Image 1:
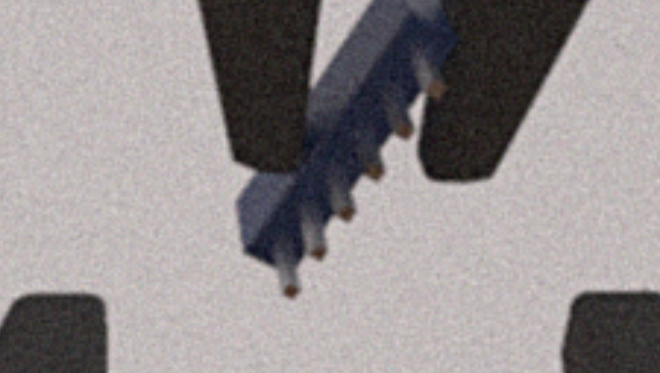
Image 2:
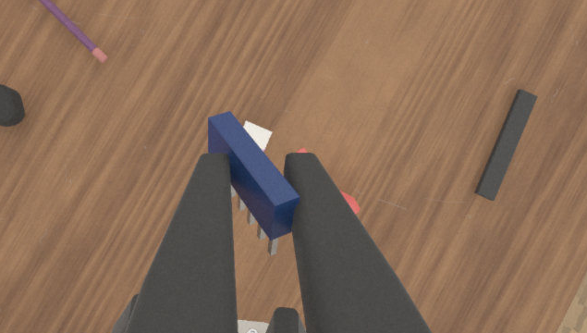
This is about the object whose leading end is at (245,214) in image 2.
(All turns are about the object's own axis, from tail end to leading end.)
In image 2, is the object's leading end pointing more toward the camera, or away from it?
Away

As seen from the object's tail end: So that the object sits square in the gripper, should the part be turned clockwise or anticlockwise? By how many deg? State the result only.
26 deg clockwise

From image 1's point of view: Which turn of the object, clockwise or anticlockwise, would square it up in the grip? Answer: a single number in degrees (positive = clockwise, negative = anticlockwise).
-26

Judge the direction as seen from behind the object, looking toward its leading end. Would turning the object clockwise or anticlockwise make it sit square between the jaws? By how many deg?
26 deg clockwise

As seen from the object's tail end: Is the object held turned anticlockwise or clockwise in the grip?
Anticlockwise
